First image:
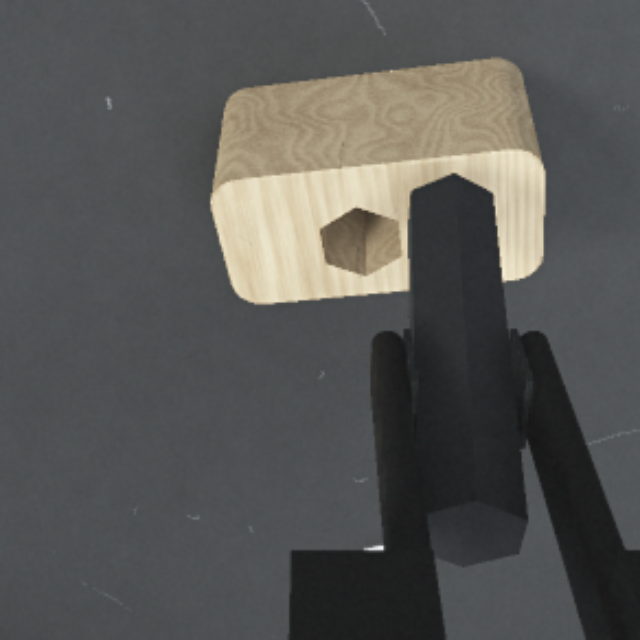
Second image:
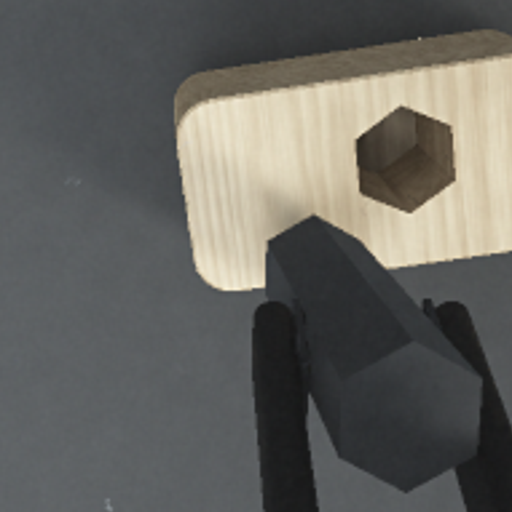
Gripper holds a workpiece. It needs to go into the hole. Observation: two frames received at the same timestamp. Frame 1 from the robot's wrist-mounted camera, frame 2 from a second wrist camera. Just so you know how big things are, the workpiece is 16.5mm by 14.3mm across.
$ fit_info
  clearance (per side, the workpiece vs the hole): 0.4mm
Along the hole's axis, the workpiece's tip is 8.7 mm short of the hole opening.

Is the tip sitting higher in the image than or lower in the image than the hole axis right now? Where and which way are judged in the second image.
lower
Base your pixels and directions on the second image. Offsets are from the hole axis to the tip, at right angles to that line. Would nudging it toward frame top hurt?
No
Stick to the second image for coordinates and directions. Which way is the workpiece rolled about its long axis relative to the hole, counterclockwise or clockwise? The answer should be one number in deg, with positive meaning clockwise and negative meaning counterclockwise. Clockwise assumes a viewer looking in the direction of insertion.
8
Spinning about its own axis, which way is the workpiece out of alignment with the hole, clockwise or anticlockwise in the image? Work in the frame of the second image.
It's out clockwise.
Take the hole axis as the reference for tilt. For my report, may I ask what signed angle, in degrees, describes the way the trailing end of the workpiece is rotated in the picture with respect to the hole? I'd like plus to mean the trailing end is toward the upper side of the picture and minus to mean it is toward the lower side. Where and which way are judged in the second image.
+3°
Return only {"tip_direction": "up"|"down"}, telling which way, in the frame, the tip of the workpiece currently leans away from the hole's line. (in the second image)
{"tip_direction": "down"}
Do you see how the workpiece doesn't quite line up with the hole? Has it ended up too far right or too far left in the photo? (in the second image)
It's ended up too far left.
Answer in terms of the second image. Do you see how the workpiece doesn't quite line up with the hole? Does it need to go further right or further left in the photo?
It needs to go further right.
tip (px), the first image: (449, 210)
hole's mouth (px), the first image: (361, 242)
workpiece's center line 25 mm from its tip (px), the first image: (455, 311)
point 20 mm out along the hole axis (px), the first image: (362, 313)
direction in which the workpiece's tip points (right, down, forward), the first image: [0.05, -0.74, 0.67]
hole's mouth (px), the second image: (405, 160)
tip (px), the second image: (312, 267)
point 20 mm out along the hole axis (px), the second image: (432, 188)
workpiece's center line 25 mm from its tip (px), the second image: (340, 310)
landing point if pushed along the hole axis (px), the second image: (306, 251)
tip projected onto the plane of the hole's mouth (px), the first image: (446, 181)
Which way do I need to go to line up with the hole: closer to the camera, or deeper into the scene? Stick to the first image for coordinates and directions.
Deeper into the scene.
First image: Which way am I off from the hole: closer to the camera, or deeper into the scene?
Closer to the camera.
